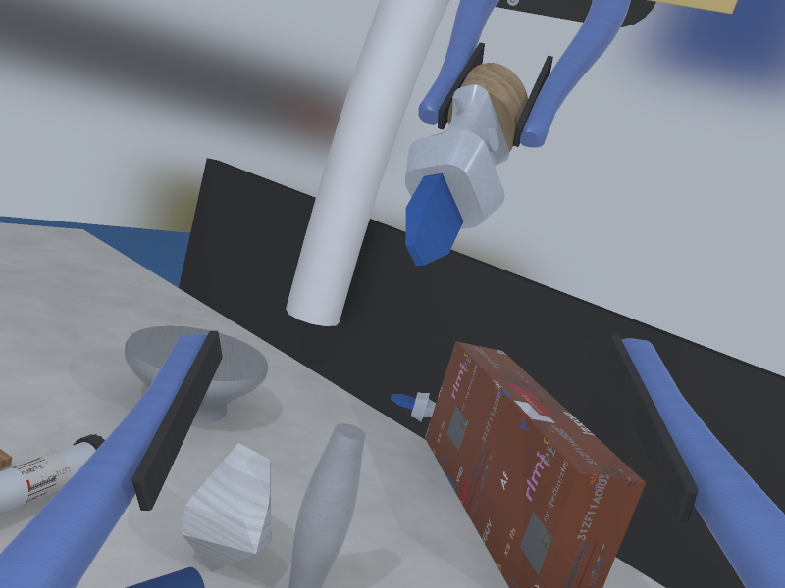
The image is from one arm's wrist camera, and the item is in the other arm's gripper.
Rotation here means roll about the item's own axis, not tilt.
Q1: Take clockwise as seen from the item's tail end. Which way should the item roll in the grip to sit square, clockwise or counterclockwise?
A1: counterclockwise
